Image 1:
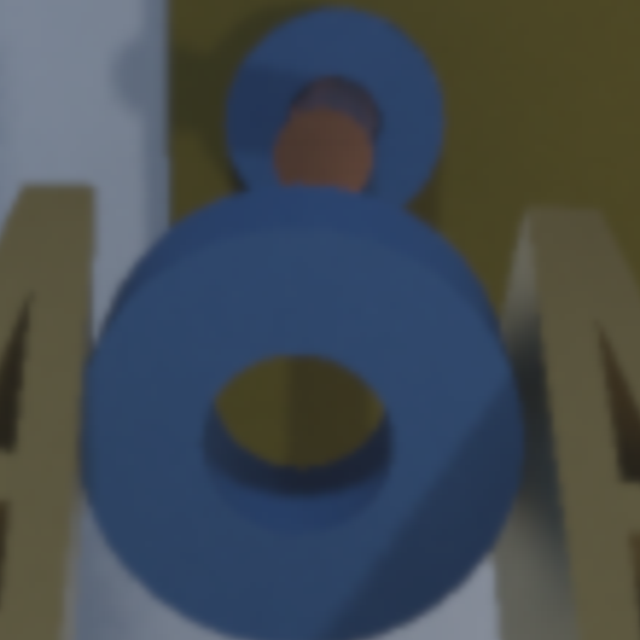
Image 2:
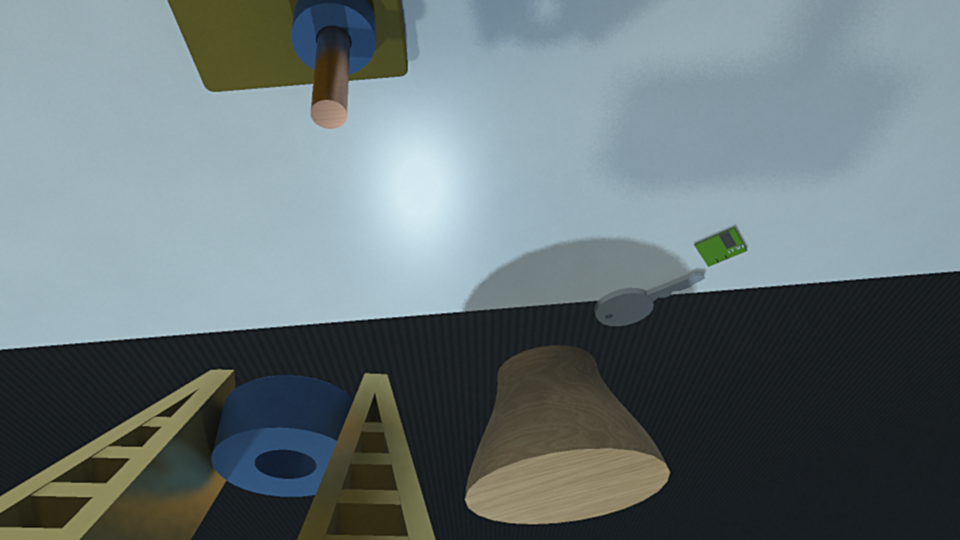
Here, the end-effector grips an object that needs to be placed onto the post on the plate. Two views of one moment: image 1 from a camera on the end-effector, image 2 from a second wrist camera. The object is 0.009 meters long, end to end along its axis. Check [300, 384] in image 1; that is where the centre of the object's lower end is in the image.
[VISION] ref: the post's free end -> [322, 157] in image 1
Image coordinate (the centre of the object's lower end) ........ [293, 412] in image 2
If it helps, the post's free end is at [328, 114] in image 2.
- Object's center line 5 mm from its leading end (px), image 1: [298, 415]
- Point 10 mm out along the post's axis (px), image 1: [318, 171]
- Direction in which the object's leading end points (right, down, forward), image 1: [0.09, -0.26, 0.96]
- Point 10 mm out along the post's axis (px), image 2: [326, 143]
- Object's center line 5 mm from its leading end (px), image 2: [289, 440]
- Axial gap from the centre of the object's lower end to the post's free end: 78.9 mm
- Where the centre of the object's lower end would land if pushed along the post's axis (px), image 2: [318, 106]
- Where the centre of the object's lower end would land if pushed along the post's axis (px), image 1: [342, 188]
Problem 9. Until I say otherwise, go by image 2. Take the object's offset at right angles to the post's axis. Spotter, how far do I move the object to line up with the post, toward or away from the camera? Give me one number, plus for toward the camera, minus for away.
-2.2 mm
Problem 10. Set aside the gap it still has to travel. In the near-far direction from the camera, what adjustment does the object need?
Move it farther from the camera.
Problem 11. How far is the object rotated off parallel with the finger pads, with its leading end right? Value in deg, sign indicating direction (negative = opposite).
-4
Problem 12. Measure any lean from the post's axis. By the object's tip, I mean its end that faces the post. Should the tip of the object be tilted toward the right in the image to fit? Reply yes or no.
no
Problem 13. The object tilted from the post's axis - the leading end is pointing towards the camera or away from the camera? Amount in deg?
Away, 5 deg
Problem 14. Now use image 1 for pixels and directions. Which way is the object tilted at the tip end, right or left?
Left
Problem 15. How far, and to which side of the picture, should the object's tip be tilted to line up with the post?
2° to the right
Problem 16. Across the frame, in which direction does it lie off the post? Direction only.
right
